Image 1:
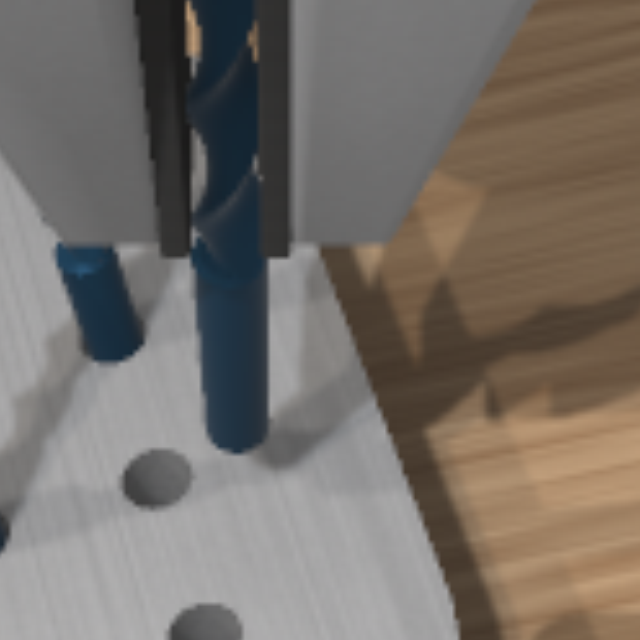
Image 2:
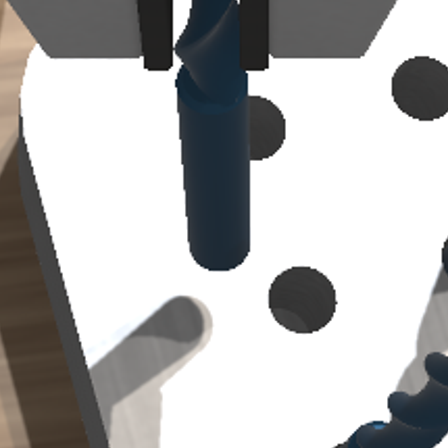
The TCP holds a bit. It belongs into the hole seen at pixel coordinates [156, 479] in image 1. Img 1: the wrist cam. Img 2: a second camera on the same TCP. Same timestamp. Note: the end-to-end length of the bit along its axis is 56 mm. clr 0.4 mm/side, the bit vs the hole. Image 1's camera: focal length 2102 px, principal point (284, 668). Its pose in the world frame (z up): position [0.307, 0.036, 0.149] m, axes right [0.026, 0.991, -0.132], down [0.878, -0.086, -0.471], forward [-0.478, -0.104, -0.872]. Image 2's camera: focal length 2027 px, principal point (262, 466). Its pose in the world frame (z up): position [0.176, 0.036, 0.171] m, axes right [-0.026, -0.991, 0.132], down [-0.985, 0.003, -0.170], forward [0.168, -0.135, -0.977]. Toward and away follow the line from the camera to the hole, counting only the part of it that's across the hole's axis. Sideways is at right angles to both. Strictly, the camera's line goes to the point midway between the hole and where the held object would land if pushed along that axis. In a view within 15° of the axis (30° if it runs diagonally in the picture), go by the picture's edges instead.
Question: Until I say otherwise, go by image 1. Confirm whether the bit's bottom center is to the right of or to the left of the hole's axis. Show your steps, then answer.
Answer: Bottom at (237, 426), hole at (156, 479)
Gap along the axis ≈ 8.5 mm
Pushed straight in, it lands at (254, 490)
Its miss has a component of 90.0 px to the right
Scale that way ≈ 12.98 px/mm
Offset = 90.0 / 12.98 = 6.9 mm
=> Right
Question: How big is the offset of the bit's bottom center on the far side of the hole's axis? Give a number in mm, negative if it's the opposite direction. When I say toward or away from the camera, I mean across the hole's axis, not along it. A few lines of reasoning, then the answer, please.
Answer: Image 1: bottom at (237, 426), hole at (156, 479)
Image 2: bottom at (219, 246), hole at (302, 299)
Let g be the gap along the axis, d the offset away from image 1's camera, and s the offset to the right in image 1
s ≈ 6.9 mm
In image 1 it looks 1.7 mm out along the axis: 0.58 g + 0.82 d - 0.03 s = 1.7
In image 2 it looks 0.2 mm out along the axis: 0.29 g - 0.67 d - 0.68 s = 0.2
Solving: g = 8.4 mm, d = -3.6 mm
=> -3.6
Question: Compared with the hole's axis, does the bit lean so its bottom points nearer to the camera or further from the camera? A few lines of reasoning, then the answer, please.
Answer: If it were straight, the bit would be seen about 36° from end-on
It's seen about 26° from end-on
Its top leans 36 - 26 = 10° nearer to the camera, so its bottom points further from the camera
=> Further
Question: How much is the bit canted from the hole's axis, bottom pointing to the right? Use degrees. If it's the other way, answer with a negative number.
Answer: -5
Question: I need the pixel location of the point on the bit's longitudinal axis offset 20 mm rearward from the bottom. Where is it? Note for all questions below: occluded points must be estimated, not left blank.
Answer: (231, 290)
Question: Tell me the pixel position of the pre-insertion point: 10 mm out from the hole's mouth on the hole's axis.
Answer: (131, 403)
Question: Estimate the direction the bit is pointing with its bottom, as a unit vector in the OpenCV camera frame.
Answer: [0.00, 0.33, 0.94]
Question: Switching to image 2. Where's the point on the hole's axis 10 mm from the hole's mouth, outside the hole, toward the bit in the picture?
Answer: (322, 266)
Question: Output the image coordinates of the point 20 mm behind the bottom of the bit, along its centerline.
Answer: (213, 116)
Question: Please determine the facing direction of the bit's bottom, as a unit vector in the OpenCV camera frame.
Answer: [0.00, 0.33, 0.94]
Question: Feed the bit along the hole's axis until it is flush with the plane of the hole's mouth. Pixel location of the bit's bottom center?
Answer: (207, 275)
